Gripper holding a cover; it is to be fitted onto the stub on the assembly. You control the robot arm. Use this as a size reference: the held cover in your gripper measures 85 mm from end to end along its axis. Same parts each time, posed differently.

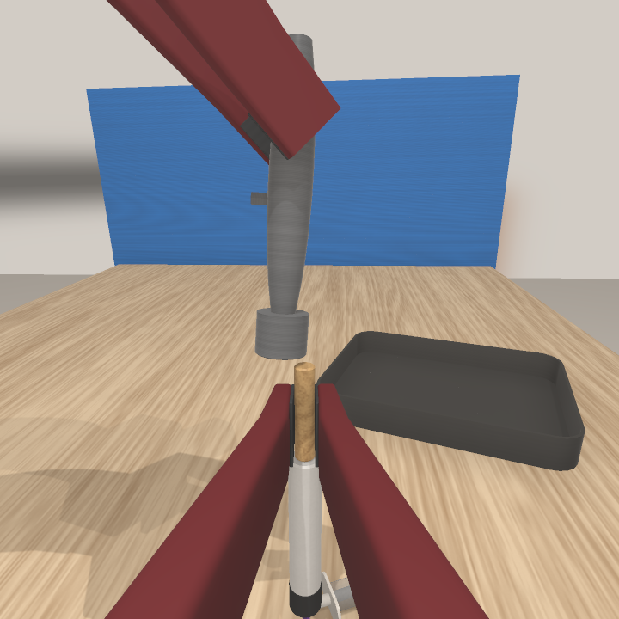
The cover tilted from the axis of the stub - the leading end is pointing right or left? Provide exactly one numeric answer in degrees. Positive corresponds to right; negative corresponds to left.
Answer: -4

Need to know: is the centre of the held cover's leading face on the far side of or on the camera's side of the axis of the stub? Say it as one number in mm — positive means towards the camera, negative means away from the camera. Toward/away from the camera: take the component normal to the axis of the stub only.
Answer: -3.8

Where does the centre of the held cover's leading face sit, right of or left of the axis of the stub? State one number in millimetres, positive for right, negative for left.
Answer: -6.9
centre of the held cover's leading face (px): (280, 352)
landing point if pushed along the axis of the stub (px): (280, 360)
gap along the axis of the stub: 2.5 mm

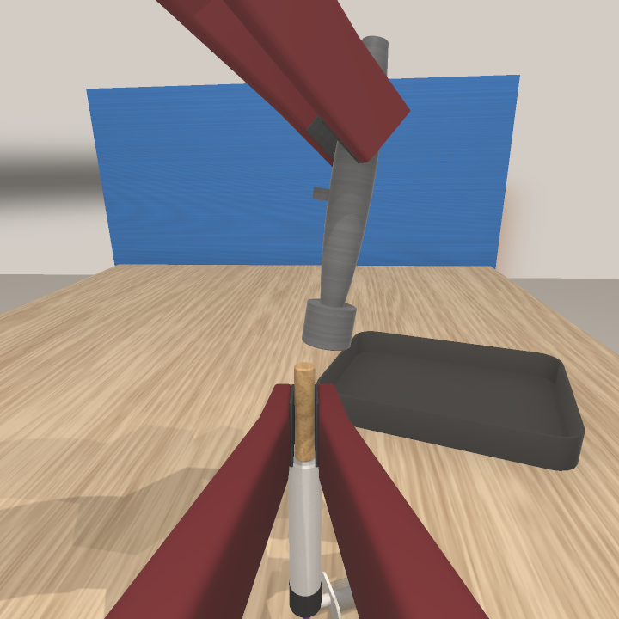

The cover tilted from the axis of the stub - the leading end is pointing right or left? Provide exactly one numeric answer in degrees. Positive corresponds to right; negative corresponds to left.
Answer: -9

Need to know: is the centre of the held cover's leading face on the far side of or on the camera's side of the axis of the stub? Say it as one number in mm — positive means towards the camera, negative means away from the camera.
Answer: -10.1

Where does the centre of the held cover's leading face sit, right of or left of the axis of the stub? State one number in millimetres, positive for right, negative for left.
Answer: 6.3
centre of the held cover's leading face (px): (325, 342)
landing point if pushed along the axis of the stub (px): (325, 353)
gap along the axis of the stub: 3.4 mm

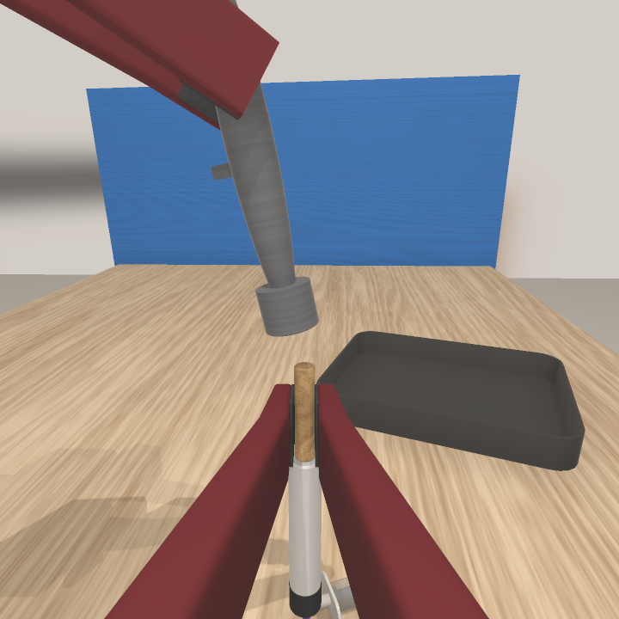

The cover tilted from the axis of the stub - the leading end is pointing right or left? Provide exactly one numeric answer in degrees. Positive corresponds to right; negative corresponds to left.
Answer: 12

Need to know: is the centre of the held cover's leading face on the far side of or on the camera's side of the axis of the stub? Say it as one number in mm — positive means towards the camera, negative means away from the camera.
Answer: 1.1

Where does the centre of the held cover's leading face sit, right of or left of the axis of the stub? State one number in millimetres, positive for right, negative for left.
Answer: -3.4
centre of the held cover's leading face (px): (292, 326)
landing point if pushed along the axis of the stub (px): (292, 366)
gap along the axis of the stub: 12.0 mm

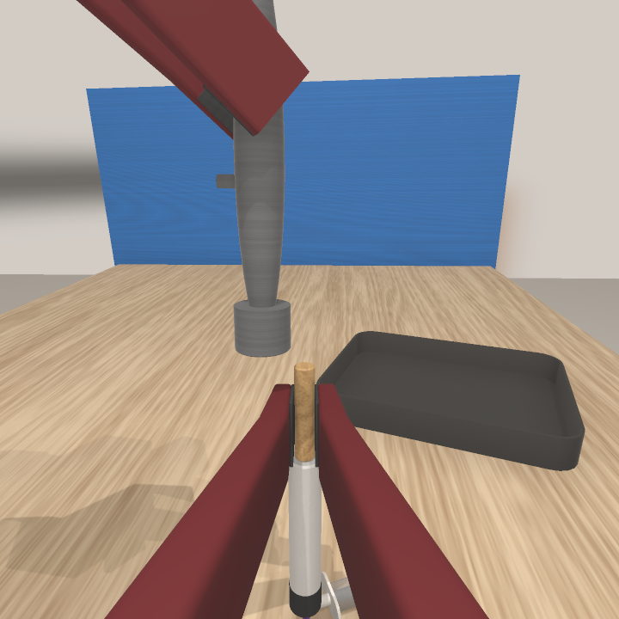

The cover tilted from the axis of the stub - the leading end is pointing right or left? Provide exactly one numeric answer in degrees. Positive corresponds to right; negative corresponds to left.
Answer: 0

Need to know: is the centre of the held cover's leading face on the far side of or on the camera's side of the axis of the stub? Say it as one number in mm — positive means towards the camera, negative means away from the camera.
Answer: 3.7

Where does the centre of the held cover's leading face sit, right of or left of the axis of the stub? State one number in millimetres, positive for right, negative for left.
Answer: -11.6
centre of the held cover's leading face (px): (263, 347)
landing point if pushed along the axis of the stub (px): (263, 371)
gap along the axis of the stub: 6.8 mm

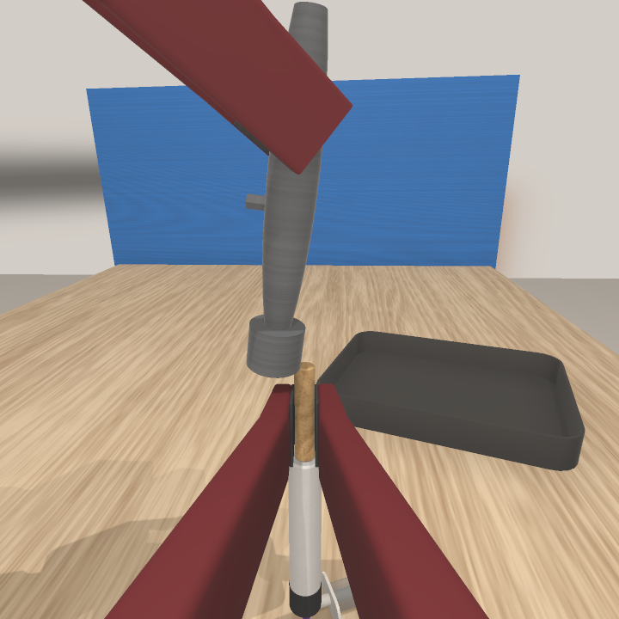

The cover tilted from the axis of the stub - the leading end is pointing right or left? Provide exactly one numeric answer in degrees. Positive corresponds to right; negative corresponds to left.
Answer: -7

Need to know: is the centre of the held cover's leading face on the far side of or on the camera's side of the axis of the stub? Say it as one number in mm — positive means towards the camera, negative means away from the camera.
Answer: 2.5

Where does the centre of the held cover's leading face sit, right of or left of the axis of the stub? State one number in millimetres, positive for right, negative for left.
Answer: -8.9
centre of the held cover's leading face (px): (273, 364)
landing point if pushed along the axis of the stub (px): (273, 369)
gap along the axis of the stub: 1.4 mm

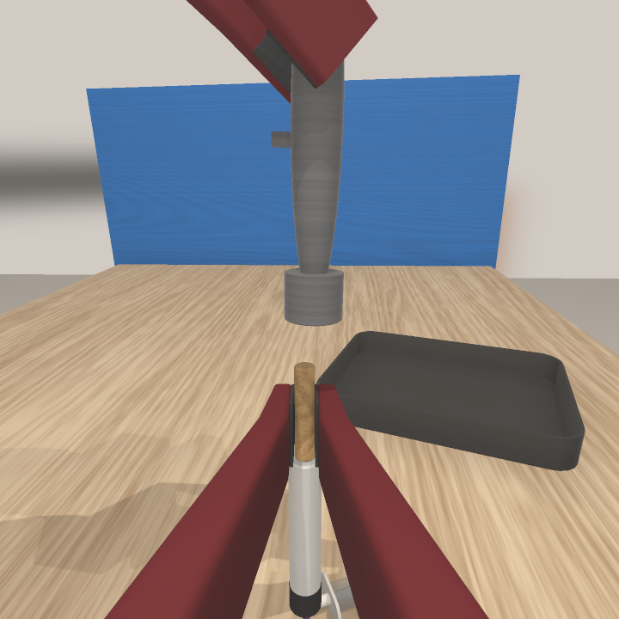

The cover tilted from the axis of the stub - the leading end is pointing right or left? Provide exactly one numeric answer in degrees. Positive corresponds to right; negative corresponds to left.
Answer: -1

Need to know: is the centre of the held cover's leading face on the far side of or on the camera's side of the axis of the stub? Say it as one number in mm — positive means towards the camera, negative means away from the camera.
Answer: 7.5

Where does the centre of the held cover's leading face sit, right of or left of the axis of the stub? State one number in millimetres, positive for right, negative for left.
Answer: 2.4
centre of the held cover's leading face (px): (313, 318)
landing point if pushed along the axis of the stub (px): (313, 375)
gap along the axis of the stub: 16.1 mm

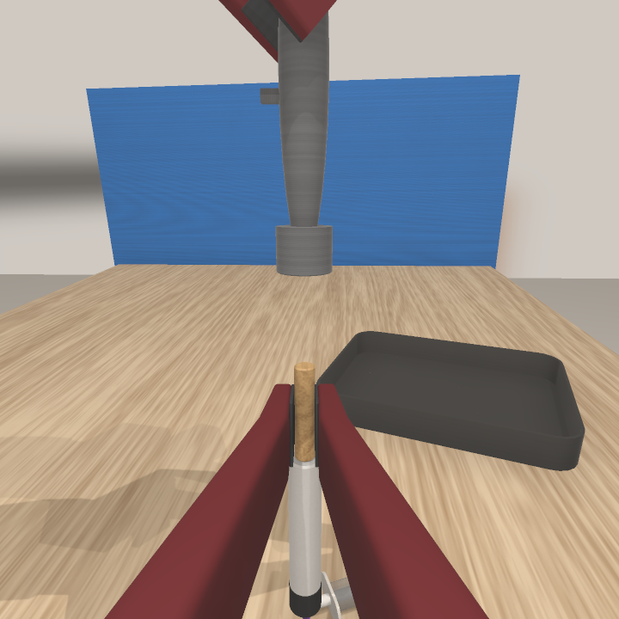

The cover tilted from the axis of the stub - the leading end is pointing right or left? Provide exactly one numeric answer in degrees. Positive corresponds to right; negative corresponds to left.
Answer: 0

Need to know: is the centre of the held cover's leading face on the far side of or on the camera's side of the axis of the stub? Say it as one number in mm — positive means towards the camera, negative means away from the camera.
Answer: 0.0

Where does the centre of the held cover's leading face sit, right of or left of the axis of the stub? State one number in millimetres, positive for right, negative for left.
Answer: 0.0
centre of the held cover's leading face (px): (304, 271)
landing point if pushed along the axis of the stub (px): (304, 365)
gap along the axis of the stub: 27.3 mm
